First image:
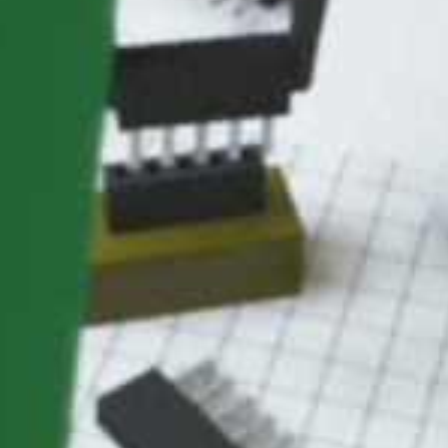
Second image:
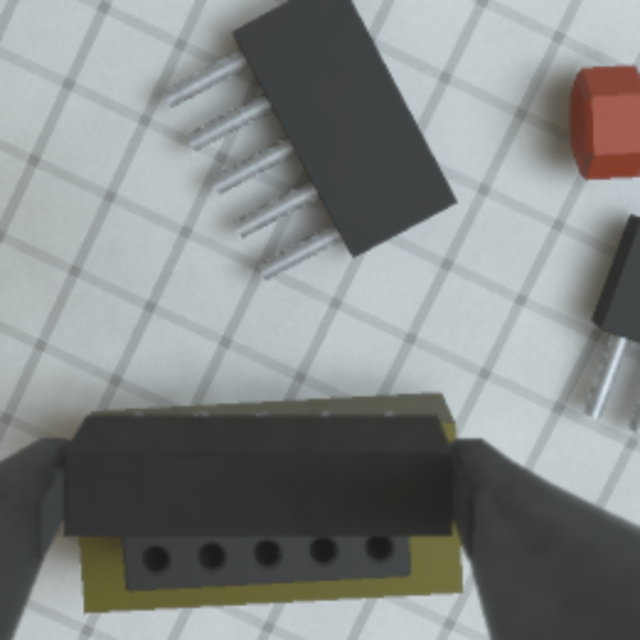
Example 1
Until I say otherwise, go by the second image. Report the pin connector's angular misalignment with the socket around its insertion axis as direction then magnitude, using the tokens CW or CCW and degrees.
CW 3

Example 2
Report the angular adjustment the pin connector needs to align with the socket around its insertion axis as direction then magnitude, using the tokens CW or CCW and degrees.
CCW 3

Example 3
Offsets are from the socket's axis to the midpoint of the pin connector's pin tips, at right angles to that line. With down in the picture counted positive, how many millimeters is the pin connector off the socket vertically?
-24.2 mm

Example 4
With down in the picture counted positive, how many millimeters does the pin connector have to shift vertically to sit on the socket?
24.2 mm
